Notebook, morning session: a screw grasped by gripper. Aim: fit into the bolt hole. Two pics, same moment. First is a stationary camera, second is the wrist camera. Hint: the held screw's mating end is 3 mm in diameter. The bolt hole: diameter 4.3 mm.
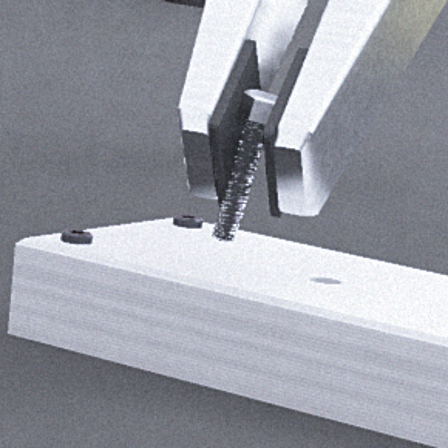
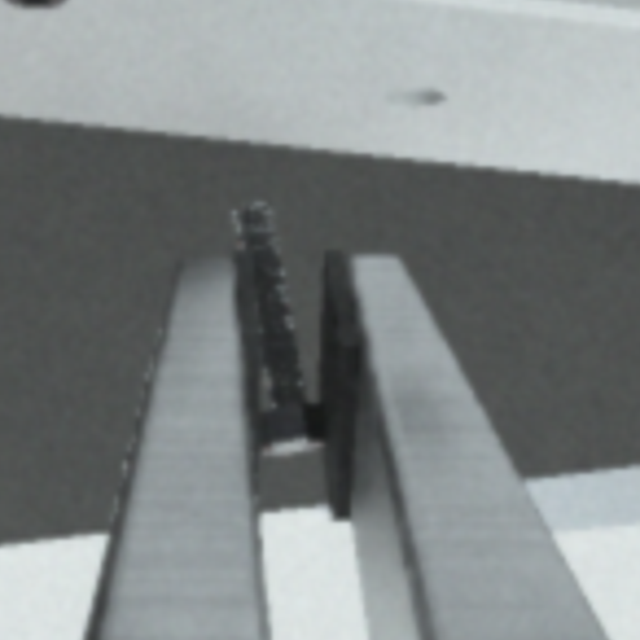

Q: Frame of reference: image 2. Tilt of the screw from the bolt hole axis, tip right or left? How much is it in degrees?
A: 11° left

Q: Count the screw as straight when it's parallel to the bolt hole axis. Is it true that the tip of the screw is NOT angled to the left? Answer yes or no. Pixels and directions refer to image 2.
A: no

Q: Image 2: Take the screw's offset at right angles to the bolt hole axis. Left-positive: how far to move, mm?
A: -11.5 mm

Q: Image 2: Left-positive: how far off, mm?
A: 11.5 mm

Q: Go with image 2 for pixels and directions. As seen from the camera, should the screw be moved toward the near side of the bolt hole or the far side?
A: near

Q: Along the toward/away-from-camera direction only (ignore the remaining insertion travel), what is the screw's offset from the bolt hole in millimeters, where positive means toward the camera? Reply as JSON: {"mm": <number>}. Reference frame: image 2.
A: {"mm": -10.4}
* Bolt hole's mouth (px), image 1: (325, 280)
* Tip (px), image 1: (222, 238)
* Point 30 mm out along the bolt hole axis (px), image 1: (354, 38)
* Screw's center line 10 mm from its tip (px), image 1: (246, 160)
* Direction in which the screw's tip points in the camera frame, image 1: [-0.29, 0.90, 0.32]
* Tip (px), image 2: (251, 206)
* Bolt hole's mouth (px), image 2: (414, 97)
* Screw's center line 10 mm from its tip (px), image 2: (276, 339)
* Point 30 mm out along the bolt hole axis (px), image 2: (413, 529)
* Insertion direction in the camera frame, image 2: [0.03, -0.98, 0.18]
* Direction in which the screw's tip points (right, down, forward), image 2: [-0.17, -0.97, 0.15]
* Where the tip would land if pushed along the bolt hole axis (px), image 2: (252, 137)
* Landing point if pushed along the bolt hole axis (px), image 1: (217, 281)

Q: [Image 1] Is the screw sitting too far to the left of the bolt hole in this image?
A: Yes
